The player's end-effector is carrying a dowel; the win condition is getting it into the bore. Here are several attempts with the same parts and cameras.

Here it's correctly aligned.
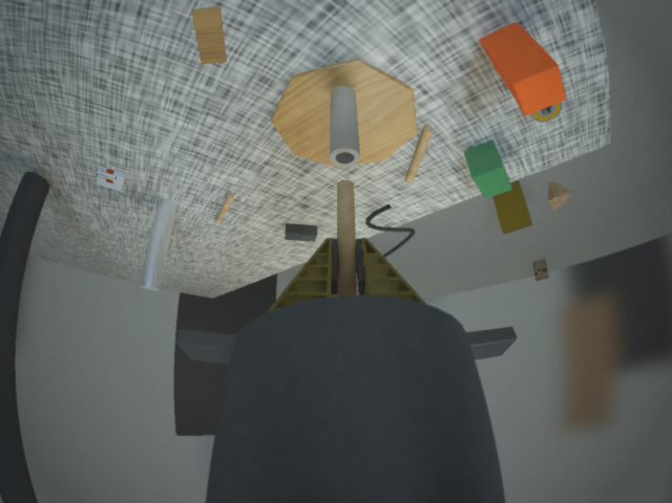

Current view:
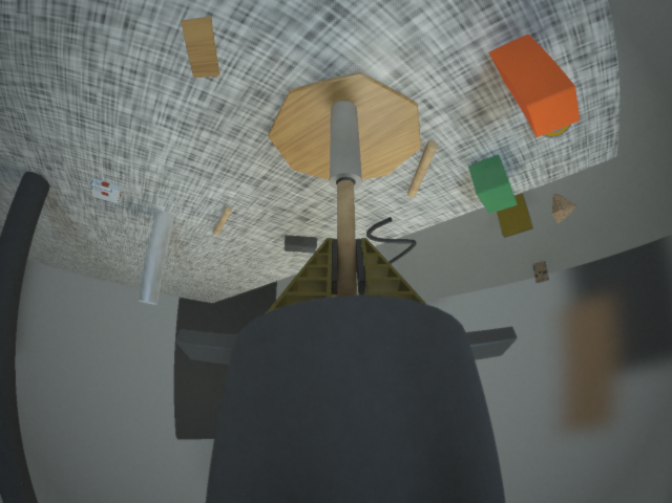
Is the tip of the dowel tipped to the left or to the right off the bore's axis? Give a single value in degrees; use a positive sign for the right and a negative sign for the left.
0

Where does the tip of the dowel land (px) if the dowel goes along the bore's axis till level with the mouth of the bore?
(345, 182)

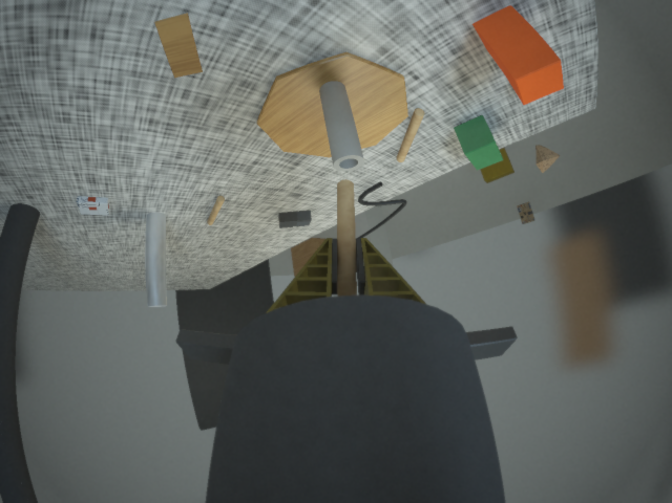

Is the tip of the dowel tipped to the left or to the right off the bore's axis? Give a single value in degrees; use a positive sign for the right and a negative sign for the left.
8

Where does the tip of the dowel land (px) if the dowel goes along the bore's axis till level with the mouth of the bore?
(341, 164)
